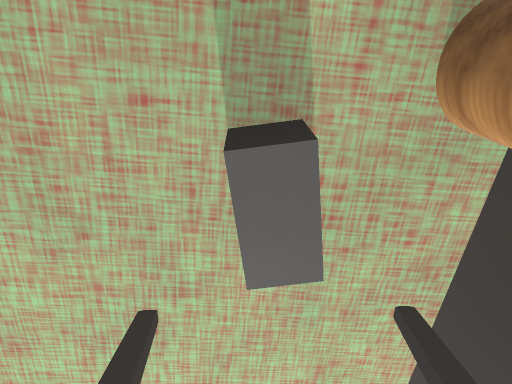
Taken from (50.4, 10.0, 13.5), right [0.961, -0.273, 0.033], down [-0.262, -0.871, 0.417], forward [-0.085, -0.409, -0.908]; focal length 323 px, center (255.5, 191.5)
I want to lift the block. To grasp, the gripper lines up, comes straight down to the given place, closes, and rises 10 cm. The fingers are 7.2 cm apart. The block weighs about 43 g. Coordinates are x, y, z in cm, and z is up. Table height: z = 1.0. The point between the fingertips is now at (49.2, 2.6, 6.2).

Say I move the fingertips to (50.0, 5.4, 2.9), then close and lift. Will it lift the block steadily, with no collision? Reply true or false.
true

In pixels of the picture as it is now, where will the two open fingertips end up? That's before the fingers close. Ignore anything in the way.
(167, 183) and (368, 183)
